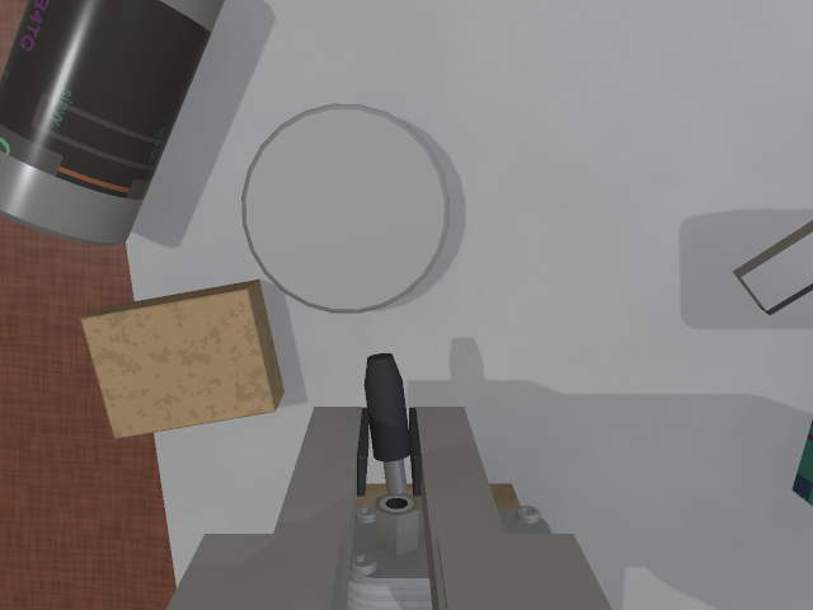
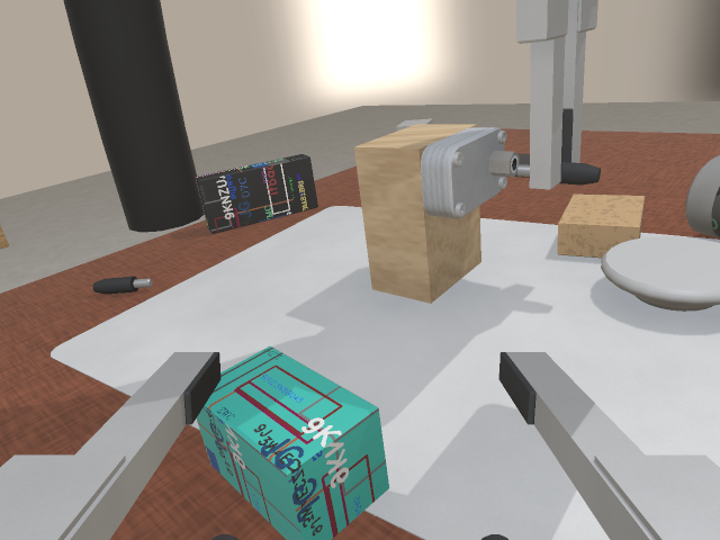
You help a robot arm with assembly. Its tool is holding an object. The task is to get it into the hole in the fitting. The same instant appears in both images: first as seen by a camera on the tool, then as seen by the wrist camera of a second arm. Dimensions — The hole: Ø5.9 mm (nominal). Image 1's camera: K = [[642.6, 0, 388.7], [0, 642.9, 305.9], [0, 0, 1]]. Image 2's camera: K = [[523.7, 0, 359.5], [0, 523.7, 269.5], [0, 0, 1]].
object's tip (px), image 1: (397, 493)
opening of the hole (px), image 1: (396, 503)
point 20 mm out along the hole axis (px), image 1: (396, 431)
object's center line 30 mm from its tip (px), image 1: (383, 384)
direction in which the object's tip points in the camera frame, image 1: [0.12, 0.98, 0.16]
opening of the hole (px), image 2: (514, 164)
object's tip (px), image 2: (517, 170)
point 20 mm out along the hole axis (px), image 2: (555, 166)
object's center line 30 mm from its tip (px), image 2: (581, 174)
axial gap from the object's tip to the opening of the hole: 0.15 cm
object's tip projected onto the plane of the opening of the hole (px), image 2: (514, 170)
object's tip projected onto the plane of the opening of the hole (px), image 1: (397, 498)
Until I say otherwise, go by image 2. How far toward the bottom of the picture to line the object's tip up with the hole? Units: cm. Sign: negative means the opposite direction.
-0.27
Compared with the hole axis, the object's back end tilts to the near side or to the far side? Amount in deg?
far side, 7 degrees
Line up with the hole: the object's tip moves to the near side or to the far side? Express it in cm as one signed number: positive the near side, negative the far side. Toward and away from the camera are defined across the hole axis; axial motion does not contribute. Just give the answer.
0.05
